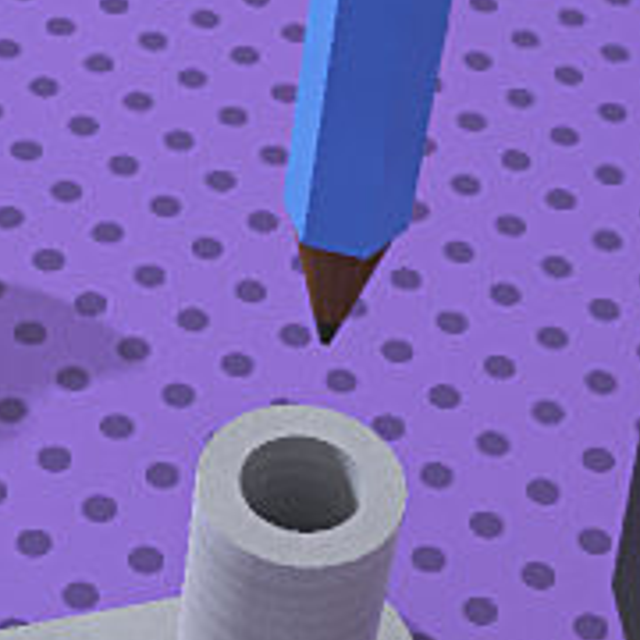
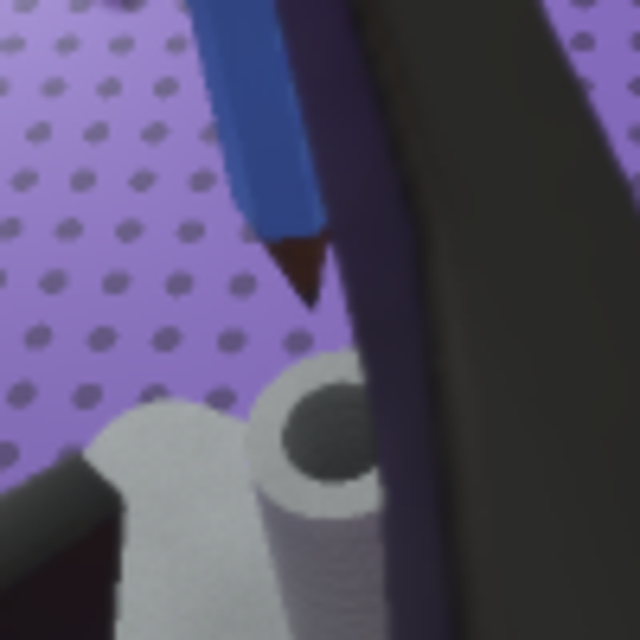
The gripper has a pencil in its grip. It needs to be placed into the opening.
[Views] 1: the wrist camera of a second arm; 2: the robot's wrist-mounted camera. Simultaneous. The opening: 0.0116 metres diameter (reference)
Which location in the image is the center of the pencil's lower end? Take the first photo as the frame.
(325, 340)

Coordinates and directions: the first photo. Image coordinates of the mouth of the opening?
(301, 483)

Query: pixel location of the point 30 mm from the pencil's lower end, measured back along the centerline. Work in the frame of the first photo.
(368, 73)

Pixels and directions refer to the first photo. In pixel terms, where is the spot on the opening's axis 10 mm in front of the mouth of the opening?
(313, 411)

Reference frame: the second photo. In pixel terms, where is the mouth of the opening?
(338, 431)

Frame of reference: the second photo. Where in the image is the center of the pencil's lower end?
(311, 305)

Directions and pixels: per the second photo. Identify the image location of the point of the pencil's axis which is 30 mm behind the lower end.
(264, 83)

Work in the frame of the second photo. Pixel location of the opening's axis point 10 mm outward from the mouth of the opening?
(324, 367)

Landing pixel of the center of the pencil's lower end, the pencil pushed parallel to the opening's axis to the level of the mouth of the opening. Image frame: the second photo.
(338, 431)

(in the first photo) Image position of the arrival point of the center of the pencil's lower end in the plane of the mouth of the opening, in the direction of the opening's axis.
(302, 483)
